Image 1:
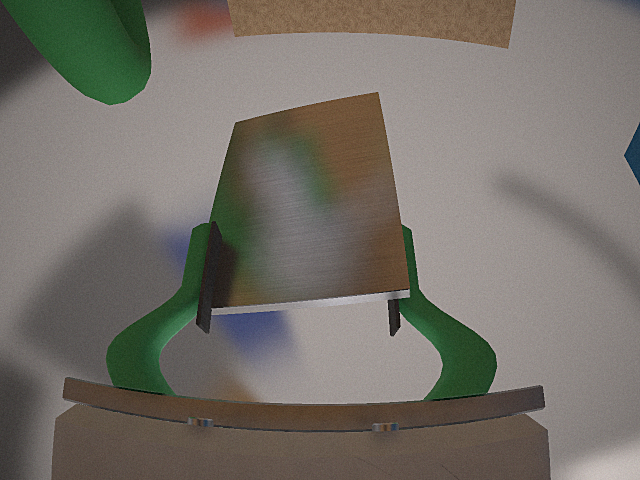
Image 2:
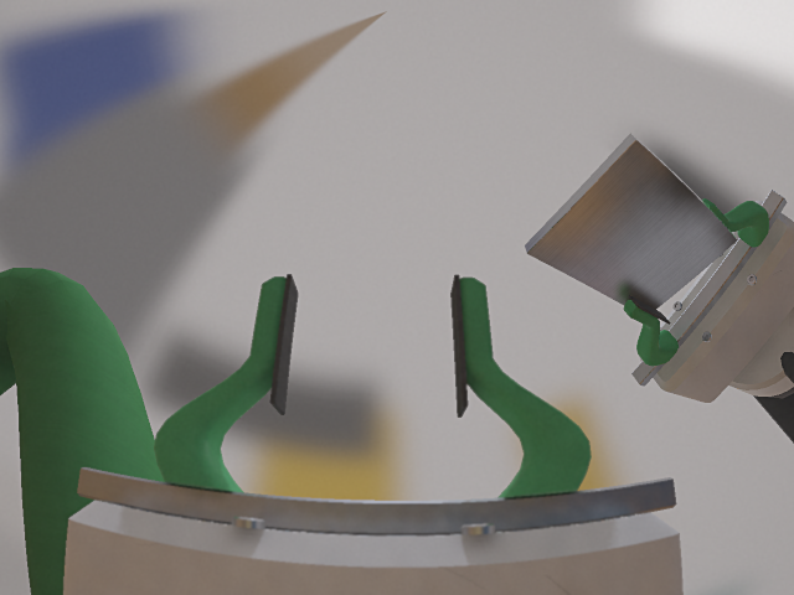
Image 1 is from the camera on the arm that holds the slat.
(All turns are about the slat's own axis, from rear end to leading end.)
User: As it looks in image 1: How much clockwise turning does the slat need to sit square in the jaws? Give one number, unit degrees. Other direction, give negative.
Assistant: 14.8
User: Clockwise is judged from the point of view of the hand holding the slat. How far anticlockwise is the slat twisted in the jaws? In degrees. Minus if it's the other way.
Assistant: 14.8
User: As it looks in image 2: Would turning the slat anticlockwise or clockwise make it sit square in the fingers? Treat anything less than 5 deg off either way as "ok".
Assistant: anticlockwise
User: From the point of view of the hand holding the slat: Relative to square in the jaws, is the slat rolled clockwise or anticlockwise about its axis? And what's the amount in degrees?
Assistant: anticlockwise, 14.8 deg
